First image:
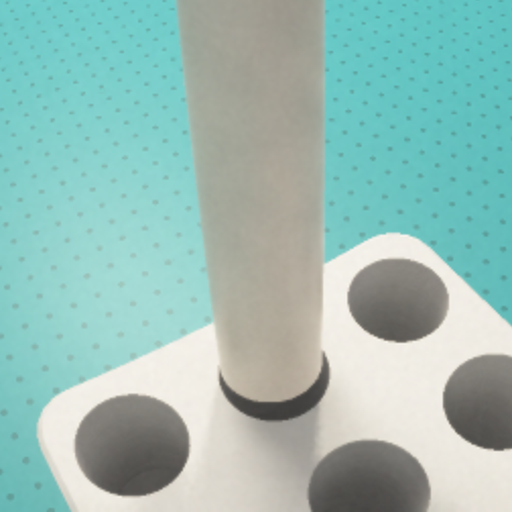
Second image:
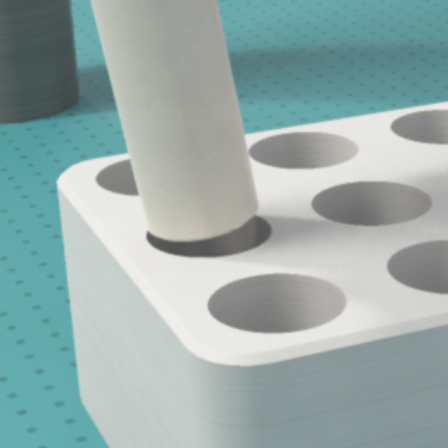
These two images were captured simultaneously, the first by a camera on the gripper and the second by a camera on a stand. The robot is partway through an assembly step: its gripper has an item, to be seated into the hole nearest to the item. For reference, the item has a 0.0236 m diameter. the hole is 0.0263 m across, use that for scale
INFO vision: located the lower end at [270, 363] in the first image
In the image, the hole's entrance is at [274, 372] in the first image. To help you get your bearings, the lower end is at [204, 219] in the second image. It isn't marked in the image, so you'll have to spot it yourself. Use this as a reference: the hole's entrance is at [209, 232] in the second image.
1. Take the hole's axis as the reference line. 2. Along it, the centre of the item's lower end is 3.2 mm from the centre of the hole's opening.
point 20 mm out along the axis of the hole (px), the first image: [274, 331]
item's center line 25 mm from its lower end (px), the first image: [266, 295]
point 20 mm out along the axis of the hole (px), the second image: [203, 140]
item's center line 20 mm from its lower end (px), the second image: [183, 128]
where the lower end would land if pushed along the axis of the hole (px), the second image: [205, 233]
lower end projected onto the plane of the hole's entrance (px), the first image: [270, 369]

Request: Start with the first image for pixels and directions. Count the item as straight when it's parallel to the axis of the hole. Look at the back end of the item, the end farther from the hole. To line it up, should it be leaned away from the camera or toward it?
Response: Toward it

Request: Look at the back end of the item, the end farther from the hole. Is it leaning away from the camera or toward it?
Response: Away

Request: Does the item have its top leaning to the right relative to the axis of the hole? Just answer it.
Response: no

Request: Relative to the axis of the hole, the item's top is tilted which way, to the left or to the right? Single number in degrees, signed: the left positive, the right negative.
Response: 2

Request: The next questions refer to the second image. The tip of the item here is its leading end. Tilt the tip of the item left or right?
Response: Left
